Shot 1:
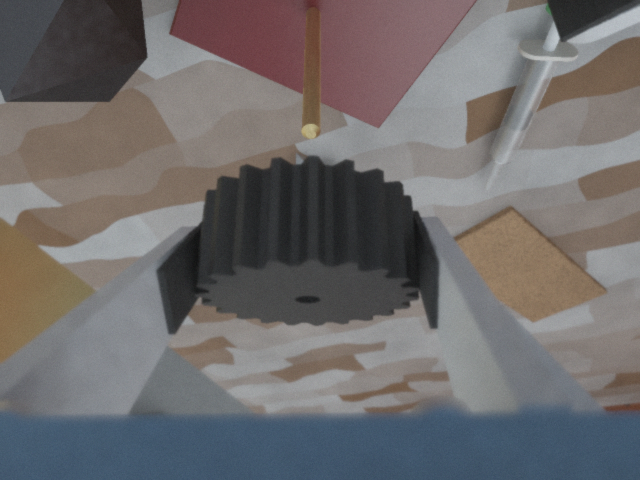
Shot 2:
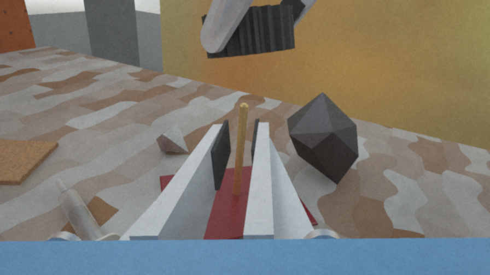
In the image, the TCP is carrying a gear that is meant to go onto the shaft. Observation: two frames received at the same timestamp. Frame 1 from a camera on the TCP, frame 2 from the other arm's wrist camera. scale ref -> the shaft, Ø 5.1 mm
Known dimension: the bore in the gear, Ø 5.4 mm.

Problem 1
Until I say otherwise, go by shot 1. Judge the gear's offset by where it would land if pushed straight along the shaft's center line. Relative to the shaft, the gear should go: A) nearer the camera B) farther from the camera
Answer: B
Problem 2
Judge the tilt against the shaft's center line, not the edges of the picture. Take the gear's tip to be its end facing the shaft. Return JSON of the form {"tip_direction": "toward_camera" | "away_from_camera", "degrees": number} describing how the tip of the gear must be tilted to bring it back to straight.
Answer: {"tip_direction": "away_from_camera", "degrees": 16}
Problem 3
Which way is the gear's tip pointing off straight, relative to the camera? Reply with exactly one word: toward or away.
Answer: toward
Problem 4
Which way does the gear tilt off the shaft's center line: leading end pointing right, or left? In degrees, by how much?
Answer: Left, 1°
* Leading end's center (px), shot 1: (308, 212)
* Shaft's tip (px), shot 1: (310, 134)
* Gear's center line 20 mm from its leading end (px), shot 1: (307, 298)
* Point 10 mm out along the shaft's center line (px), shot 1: (310, 159)
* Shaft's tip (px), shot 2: (244, 103)
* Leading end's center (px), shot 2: (251, 53)
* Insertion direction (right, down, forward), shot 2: [-0.09, 0.88, 0.47]
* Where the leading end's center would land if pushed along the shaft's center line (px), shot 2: (246, 104)
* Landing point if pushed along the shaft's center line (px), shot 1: (310, 129)
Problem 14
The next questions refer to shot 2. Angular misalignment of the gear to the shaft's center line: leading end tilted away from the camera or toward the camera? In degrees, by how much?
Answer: Toward, 11°
